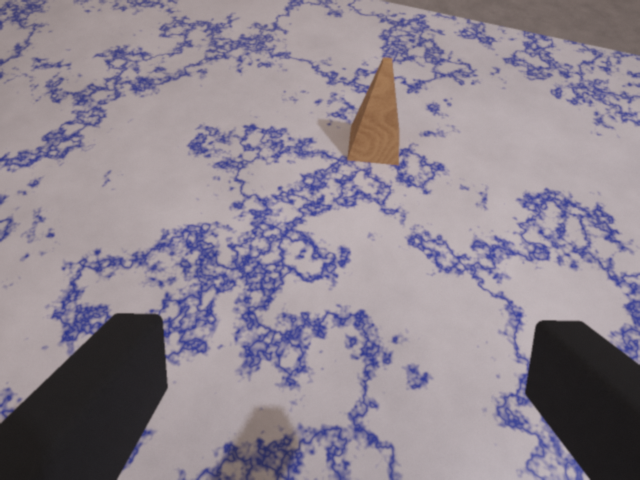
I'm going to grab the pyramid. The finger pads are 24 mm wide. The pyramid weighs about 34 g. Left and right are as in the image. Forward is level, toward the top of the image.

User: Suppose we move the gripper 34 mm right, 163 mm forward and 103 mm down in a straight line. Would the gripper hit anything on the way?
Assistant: No.
